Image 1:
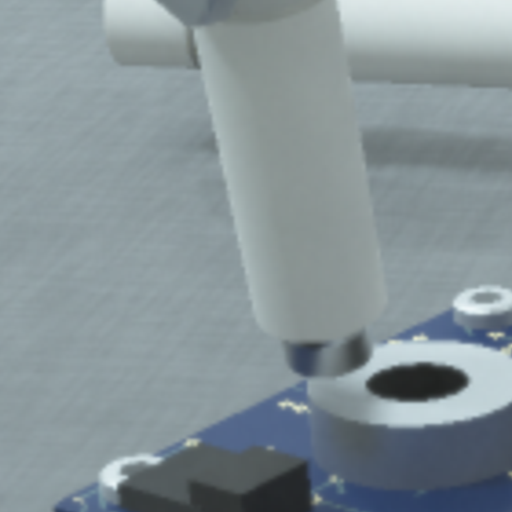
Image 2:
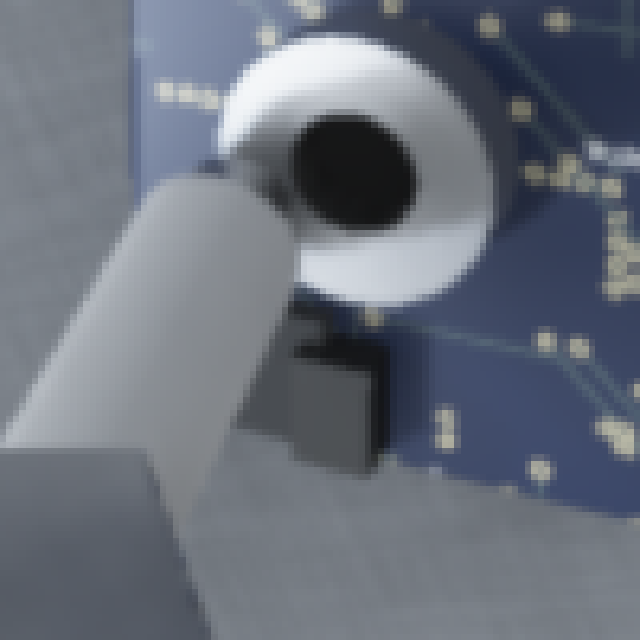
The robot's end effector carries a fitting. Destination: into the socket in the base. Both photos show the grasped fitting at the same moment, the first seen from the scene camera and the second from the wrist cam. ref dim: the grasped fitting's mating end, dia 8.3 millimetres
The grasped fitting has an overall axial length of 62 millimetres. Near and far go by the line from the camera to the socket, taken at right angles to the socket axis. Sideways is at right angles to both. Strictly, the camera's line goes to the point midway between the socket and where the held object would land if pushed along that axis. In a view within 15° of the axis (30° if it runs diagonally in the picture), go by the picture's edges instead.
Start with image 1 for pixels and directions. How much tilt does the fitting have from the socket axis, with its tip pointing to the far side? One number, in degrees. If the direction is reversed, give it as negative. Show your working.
If it were straight, the fitting would be seen about 69° from end-on
It's seen about 58° from end-on
Its rear end leans 69 - 58 = 11° to the near side, so its tip points to the far side
=> 11
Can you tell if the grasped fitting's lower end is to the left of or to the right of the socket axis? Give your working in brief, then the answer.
Tip at [330, 354], socket at [417, 382]
Gap along the axis ≈ 2.0 mm
Pushed straight in, it lands at [332, 375]
Its miss has a component of 84.9 px left
Scale that way ≈ 11.05 px/mm
Offset = 84.9 / 11.05 = 7.7 mm
=> left
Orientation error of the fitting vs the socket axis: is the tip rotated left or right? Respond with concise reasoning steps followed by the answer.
Tip at [330, 354]
30 mm back along its center line: [272, 51]
If it were straight, that would be at [300, 23]
The difference has a component of 29.9 px left
At about 11.89 px/mm, that's 29.9 / 11.89 = 2.5 mm
Its rear end leans asin(2.5 / 30) = 5° that way, so its tip points right
=> right
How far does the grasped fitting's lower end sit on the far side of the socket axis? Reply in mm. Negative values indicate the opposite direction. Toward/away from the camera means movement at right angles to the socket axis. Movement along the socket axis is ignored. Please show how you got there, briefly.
Image 1: tip at [330, 354], socket at [417, 382]
Image 2: tip at [241, 201], socket at [353, 173]
Let g be the gap along the axis, d the offset away from image 1's camera, and s the offset to the right in image 1
s ≈ -7.7 mm
In image 1 it looks 2.9 mm out along the axis: 0.93 g + 0.37 d + 0.01 s = 2.9
In image 2 it looks -4.7 mm across the axis (right is positive): -0.97 d + 0.24 s = -4.7
Solving: g = 2.0 mm, d = 2.9 mm
=> 2.9
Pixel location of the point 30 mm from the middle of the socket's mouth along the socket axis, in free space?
[393, 51]
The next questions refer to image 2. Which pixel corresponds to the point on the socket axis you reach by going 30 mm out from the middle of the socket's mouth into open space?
[184, 370]
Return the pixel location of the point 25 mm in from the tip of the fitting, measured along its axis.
[119, 432]
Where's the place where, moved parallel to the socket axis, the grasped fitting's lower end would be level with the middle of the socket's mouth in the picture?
[251, 190]
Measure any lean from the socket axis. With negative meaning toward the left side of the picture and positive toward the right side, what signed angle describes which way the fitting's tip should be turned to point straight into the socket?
+10°
